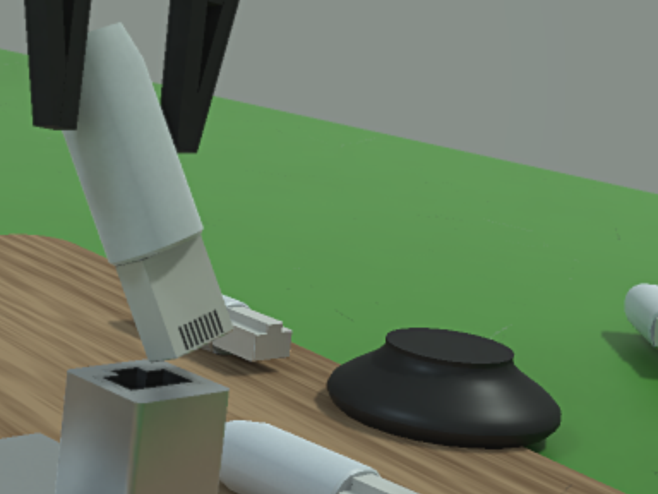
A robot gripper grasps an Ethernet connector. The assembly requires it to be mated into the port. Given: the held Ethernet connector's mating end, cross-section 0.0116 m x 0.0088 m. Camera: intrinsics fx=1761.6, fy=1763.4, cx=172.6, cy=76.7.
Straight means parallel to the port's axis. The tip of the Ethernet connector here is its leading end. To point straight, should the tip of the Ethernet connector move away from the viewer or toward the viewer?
away
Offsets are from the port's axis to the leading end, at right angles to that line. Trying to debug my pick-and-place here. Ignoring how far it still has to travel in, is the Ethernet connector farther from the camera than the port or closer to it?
Farther
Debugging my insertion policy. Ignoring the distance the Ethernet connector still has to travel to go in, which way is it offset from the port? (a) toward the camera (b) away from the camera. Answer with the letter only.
b
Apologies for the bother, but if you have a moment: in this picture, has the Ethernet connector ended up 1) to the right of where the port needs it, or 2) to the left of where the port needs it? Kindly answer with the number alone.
1
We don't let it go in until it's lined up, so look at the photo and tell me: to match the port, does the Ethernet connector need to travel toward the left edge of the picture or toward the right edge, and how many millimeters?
Toward the left edge, 5.8 mm
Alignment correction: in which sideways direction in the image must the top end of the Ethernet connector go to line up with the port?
Right
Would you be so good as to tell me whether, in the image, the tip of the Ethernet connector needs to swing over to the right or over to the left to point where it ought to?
It needs to swing 25.6° over to the left.
